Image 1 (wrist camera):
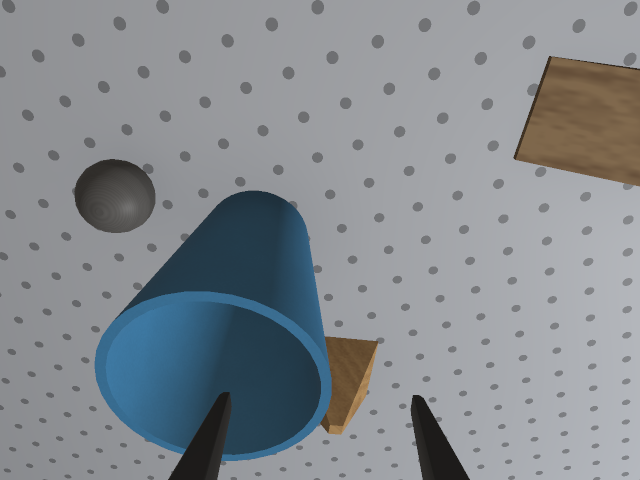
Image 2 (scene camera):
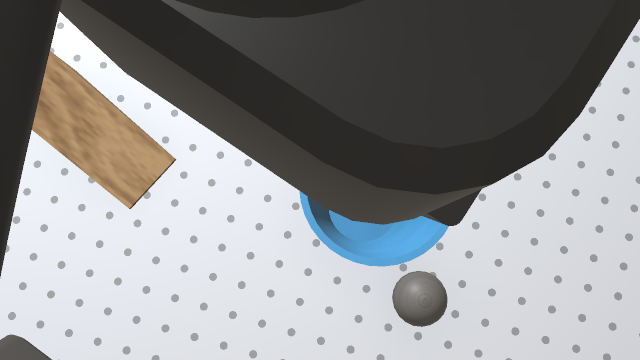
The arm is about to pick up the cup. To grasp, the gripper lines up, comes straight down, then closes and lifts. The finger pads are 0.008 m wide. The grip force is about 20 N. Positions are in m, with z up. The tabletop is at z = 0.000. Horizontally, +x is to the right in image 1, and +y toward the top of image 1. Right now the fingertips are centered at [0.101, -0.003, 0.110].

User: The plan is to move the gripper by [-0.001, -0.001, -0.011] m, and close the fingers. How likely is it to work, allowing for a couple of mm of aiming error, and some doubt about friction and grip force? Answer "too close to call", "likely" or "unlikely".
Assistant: too close to call
